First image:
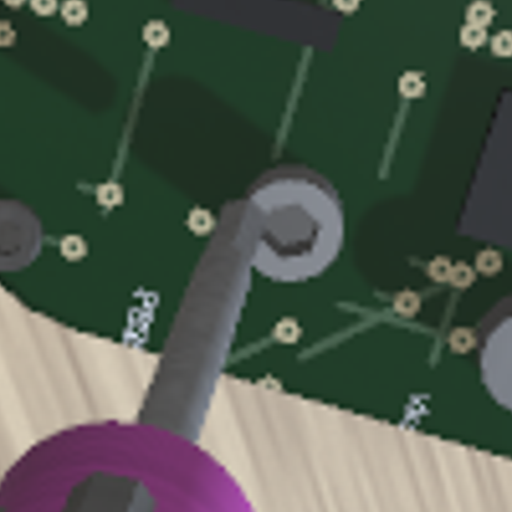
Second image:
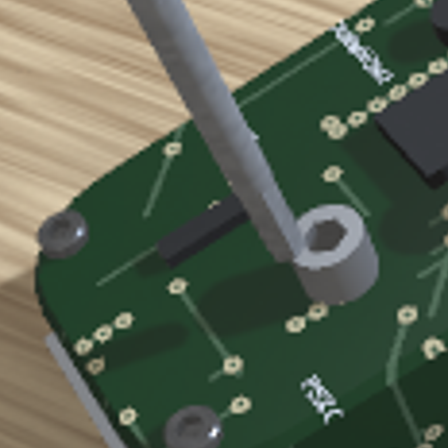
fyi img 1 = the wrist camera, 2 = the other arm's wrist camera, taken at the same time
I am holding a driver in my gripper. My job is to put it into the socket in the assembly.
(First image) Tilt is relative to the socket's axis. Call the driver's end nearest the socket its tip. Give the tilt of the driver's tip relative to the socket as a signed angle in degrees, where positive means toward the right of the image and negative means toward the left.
+4.6°
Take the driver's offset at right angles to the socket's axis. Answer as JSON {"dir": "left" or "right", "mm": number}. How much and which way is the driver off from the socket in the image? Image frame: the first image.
{"dir": "left", "mm": 3.0}
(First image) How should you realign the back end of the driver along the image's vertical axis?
Tilt it up
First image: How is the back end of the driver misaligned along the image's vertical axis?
Tilted down
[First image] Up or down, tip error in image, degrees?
Up 5.8°
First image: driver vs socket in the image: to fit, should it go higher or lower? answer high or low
low
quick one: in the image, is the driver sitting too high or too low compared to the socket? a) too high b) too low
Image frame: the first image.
a
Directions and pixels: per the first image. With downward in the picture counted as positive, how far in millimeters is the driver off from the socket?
-0.8 mm
